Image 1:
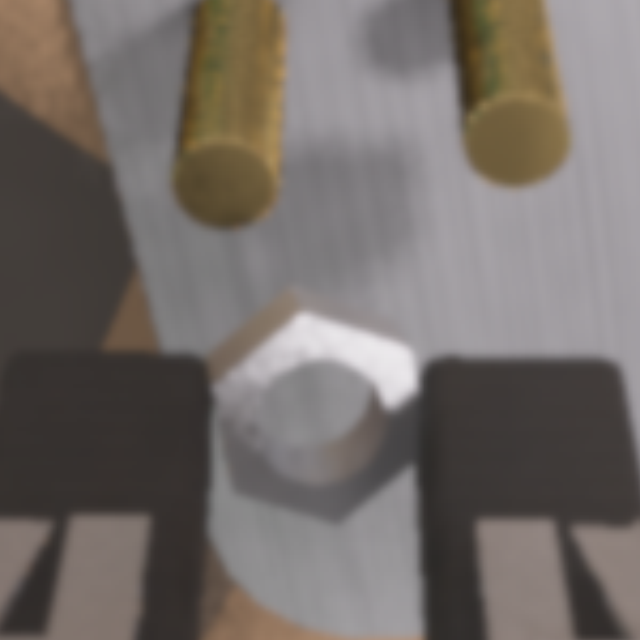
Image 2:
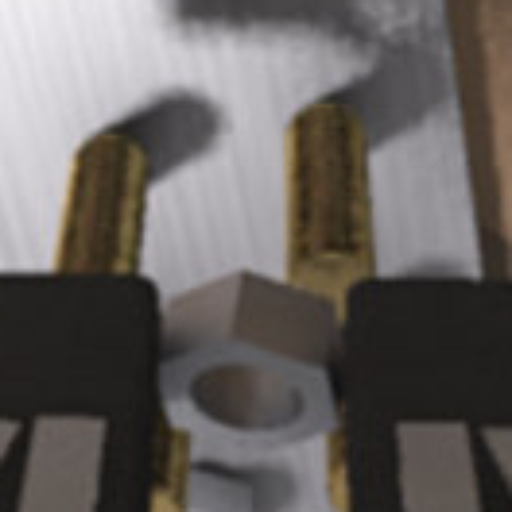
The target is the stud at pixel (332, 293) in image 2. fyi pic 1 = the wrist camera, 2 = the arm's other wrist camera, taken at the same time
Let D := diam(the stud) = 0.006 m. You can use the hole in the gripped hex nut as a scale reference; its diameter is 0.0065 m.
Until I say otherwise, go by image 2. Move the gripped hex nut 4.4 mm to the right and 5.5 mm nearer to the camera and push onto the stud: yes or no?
No. That move goes the wrong way. Swing the gripped hex nut's tail end 8.1° to the right and 16.2° nearer to the camera, pivoting on its leading end. Shift the gripped hex nut 4.4 mm to the right and 5.5 mm further from the camera. Then push it straight on.
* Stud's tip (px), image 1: (224, 186)
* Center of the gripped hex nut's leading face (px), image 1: (307, 386)
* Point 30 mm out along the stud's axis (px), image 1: (192, 552)
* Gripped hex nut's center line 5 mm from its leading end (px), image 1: (320, 420)
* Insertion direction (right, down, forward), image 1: [-0.02, -0.53, 0.85]
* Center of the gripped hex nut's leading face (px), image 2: (258, 326)
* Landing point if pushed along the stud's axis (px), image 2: (259, 222)
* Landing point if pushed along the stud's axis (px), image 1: (310, 271)

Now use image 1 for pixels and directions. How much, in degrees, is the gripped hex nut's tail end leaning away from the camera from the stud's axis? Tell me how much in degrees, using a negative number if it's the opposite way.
-16.8

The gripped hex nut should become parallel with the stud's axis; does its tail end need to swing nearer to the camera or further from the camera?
Further
